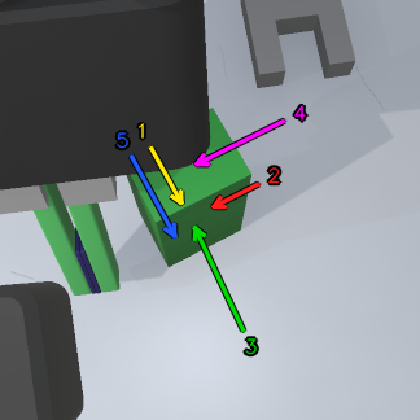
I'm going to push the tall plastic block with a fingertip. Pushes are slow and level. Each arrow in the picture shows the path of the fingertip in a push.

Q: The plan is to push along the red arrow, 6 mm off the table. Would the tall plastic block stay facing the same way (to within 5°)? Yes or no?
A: Yes
